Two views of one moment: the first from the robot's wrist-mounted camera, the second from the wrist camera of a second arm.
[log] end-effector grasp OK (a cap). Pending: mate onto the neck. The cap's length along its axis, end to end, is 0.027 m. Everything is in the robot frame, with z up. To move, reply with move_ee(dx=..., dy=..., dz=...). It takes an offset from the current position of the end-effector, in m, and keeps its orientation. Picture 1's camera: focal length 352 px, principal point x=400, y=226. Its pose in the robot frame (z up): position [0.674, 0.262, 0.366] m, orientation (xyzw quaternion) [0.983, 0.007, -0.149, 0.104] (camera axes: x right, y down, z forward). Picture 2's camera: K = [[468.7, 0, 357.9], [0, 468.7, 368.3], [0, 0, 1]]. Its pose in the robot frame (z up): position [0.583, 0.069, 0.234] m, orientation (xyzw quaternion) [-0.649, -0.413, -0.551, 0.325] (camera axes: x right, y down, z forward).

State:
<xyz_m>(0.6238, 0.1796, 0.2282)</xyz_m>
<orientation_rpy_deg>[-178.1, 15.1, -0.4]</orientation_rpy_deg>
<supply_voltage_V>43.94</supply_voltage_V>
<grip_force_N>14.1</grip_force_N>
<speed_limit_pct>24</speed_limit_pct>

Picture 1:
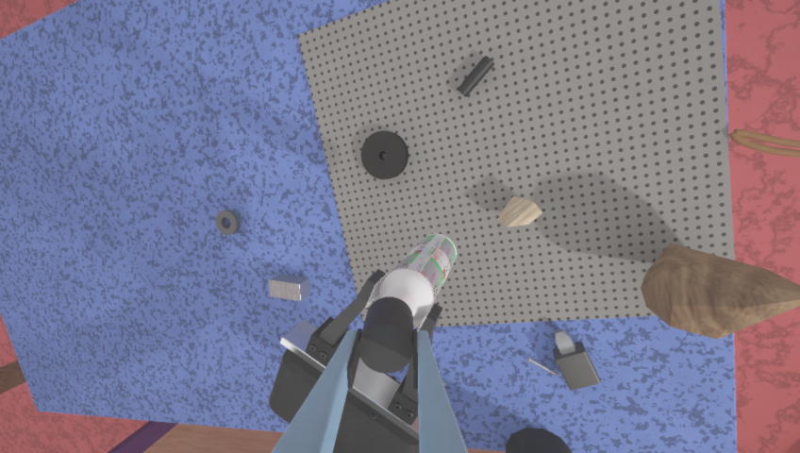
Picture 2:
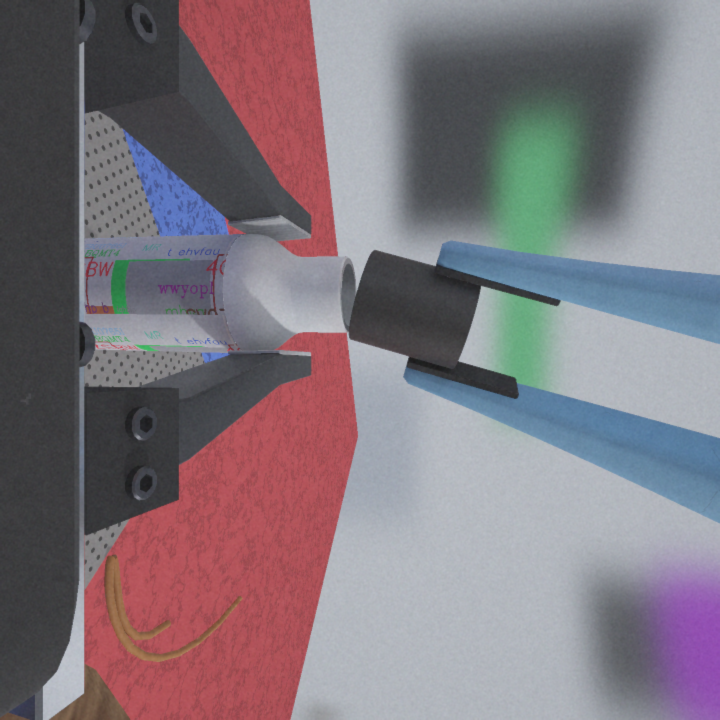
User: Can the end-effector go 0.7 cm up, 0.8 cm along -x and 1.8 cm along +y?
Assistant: move_ee(dx=-0.0080, dy=0.0180, dz=0.0070)
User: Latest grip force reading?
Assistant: 14.1 N
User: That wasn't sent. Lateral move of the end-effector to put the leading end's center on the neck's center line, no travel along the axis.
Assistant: move_ee(dx=-0.0001, dy=-0.0002, dz=0.0000)
